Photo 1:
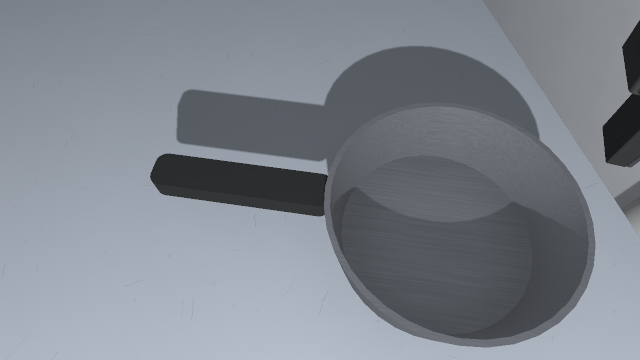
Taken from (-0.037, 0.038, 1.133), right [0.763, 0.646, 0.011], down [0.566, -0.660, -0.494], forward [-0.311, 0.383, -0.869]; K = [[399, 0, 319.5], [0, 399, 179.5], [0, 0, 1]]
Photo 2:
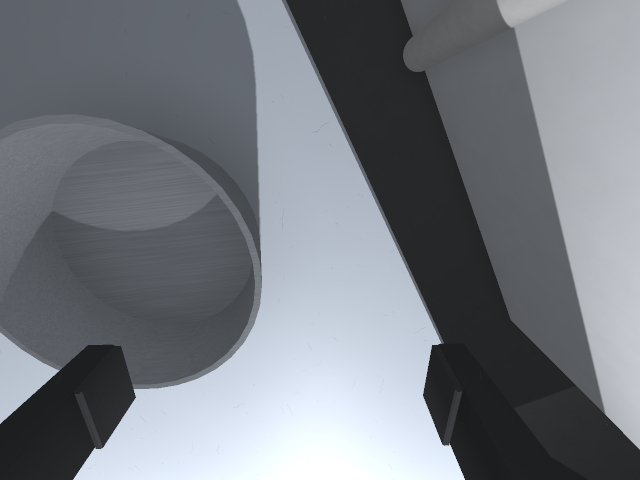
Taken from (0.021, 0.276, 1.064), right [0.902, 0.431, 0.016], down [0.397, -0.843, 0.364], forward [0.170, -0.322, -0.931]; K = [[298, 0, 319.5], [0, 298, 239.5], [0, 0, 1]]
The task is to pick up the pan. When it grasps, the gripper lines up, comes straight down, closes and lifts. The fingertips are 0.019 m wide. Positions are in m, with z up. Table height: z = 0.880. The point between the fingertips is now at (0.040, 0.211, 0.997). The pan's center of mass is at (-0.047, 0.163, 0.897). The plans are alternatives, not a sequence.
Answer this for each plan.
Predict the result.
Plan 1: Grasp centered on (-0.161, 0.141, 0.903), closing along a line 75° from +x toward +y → A finger hits the pan on the way in.
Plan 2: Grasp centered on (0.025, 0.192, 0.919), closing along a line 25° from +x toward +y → It swings in the fingers, since they grip too far from its center of mass.
